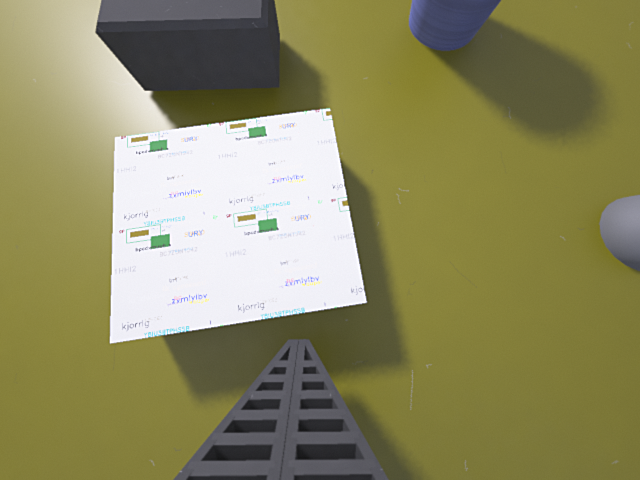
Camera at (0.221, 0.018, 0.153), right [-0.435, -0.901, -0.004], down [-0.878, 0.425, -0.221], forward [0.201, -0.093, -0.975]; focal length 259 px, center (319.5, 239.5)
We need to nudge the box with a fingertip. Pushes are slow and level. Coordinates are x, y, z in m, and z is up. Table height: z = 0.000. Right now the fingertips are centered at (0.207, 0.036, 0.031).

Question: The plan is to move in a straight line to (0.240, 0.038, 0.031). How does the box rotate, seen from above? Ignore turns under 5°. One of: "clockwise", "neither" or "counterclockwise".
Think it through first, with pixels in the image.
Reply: The push goes from (299, 346) to (265, 278).
In the image, it goes mostly up.
The center of mass is at (242, 224). Projected to the push's height, it's at (234, 216).
The push's line passes through the center of mass.
Pushing up, through the center of mass, slides it with almost no turn.
Answer: neither
